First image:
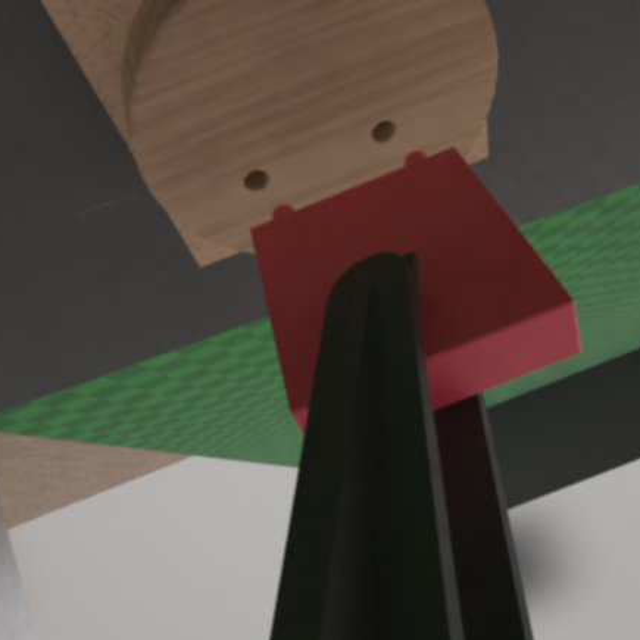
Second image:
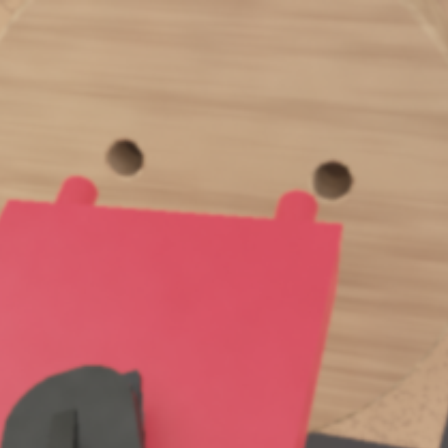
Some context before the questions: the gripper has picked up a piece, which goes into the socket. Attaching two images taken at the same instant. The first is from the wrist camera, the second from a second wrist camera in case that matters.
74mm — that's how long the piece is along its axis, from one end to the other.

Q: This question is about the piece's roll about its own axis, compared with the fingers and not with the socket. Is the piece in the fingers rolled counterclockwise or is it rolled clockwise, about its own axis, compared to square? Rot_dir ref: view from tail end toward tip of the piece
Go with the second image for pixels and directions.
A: clockwise
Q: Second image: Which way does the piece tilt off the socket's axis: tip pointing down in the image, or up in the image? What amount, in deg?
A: up, 17°
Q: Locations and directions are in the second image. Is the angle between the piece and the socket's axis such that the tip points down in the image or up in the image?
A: up
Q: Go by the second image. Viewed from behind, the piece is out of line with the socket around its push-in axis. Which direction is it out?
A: Counterclockwise
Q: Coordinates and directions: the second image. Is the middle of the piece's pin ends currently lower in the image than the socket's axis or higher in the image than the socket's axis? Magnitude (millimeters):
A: 0 mm
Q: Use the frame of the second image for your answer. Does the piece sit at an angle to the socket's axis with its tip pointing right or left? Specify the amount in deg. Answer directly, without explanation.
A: left, 2°
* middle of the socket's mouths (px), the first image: [320, 156]
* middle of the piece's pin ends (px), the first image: [349, 188]
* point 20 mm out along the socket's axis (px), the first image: [343, 209]
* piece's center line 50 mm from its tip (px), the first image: [402, 302]
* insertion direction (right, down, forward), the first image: [-0.31, -0.78, 0.54]
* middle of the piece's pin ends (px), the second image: [186, 196]
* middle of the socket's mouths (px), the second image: [225, 170]
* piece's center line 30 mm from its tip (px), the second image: [140, 328]
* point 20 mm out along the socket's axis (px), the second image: [198, 215]
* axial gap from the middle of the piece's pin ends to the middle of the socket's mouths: 14 mm
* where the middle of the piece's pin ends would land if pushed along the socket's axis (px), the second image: [205, 166]
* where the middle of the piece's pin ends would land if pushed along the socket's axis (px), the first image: [332, 152]
